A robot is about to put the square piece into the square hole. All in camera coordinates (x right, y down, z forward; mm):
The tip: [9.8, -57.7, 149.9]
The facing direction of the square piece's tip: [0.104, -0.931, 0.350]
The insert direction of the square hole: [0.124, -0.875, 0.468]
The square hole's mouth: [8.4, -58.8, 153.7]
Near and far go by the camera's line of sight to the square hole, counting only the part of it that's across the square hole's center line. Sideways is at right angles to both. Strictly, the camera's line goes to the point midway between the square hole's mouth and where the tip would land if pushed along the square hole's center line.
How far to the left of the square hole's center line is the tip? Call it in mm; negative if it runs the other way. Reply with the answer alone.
-1.5

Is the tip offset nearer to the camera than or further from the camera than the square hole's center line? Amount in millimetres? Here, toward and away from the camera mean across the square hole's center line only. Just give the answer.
nearer, 2.9 mm

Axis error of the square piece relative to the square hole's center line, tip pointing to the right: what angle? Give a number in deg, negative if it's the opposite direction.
-1

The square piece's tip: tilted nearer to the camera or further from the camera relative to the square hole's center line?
nearer
